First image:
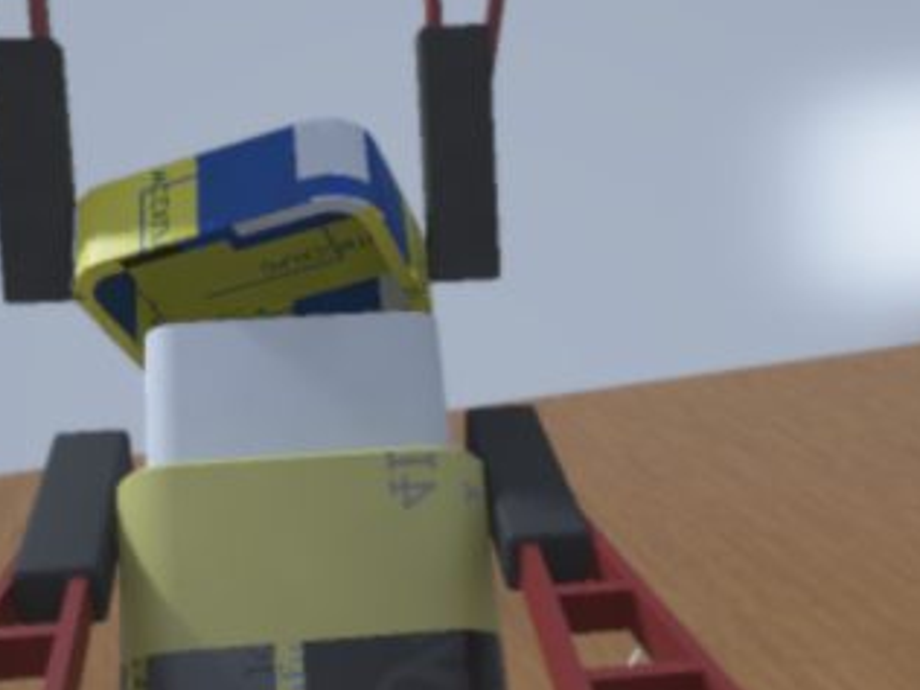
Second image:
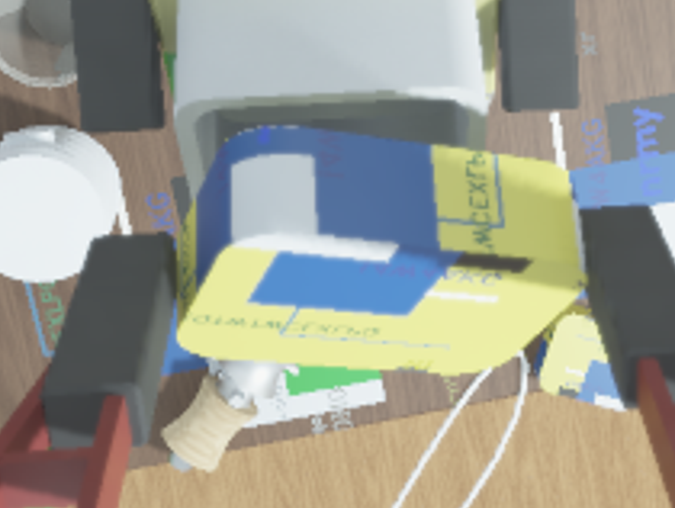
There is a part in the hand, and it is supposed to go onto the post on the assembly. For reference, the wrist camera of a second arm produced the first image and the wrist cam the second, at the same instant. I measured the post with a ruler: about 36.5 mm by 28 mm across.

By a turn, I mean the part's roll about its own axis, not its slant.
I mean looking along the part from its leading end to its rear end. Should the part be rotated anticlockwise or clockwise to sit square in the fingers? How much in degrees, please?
20.7 degrees clockwise

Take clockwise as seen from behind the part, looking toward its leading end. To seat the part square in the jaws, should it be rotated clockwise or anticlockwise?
Anticlockwise
